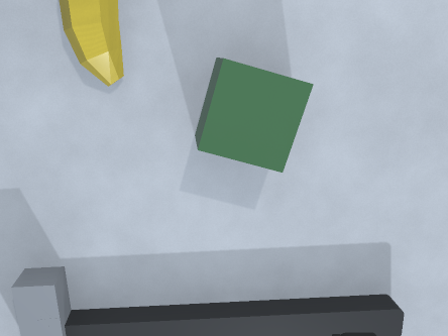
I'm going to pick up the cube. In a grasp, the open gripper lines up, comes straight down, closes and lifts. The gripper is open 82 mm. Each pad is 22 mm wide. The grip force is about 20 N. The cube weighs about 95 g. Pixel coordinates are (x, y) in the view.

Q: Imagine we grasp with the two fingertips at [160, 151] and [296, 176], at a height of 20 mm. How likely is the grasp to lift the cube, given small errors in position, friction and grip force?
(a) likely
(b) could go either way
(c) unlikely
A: b
